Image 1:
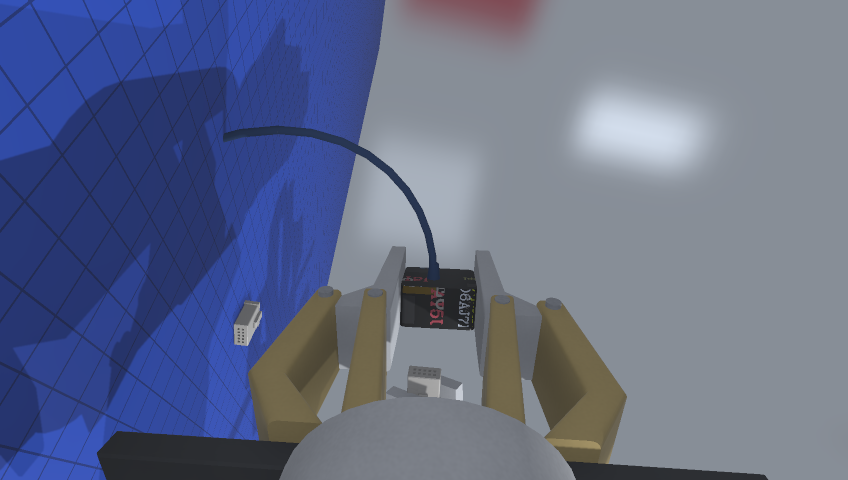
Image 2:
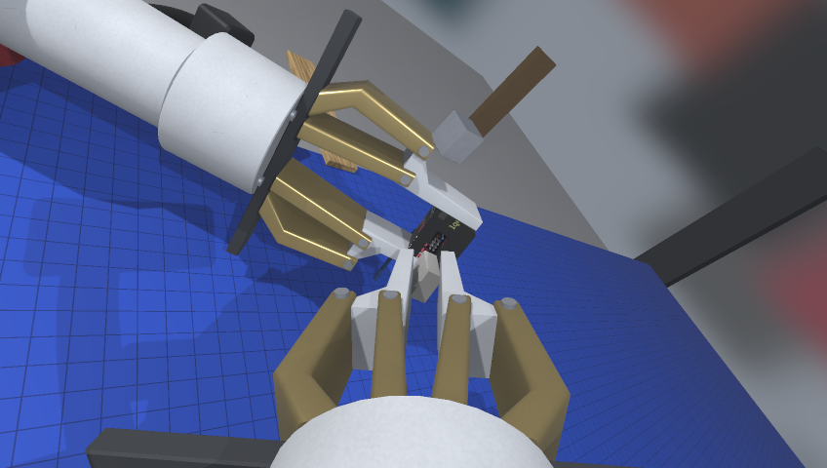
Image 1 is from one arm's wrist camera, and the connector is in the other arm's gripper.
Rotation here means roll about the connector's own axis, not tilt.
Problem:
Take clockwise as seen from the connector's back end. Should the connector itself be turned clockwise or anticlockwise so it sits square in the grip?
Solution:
Anticlockwise

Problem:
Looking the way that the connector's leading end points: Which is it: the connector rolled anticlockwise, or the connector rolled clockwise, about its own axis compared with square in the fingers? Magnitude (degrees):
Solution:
Clockwise, 29°

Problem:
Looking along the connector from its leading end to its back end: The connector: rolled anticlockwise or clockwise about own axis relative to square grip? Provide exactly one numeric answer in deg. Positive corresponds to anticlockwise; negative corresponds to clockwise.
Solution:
29

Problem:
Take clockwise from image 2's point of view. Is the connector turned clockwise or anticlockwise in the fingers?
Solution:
Clockwise
